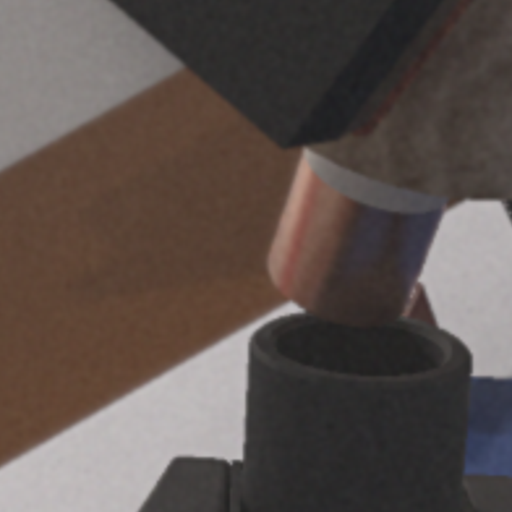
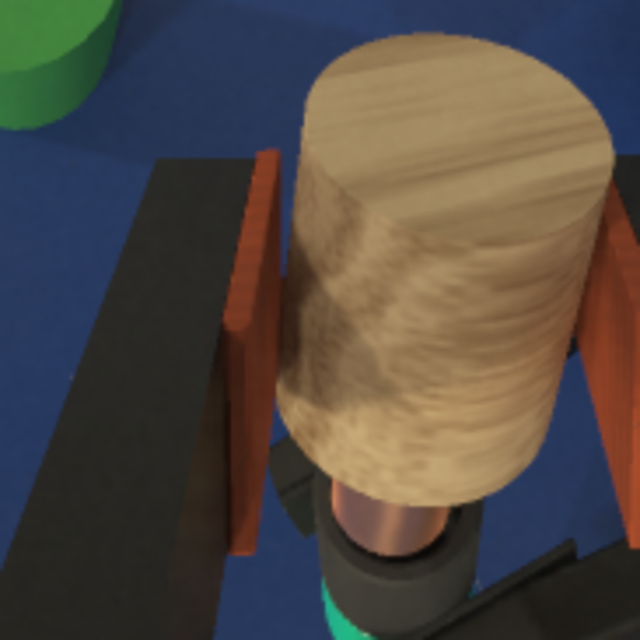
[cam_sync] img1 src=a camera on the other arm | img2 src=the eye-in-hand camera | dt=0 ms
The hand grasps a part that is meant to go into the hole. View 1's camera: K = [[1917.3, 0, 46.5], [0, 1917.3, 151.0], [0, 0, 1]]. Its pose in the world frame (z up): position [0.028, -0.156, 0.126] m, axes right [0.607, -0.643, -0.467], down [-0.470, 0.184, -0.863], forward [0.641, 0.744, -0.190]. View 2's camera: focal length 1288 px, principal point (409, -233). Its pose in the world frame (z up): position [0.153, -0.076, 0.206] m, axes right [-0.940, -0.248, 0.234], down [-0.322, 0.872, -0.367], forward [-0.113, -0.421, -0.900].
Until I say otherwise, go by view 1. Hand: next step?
Tilt the part's rear end 14 deg left and 14 deg away from the camera, pivoting on its leading end. Move the part 1.9 mm right and 1.6 mm toward the camera. Then slide it straight in.

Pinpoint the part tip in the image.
(336, 284)

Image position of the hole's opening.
(360, 343)

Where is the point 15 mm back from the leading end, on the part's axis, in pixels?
(402, 101)

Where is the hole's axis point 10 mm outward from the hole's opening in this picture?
(369, 205)

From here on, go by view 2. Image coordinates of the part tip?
(389, 500)

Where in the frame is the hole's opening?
(399, 487)

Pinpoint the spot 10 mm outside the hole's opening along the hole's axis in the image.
(399, 442)

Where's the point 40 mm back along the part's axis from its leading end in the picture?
(459, 127)

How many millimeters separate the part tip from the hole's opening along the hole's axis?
3.6 mm

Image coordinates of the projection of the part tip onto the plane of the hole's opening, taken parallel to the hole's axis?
(389, 516)

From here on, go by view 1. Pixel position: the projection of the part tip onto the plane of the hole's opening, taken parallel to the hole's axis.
(333, 333)
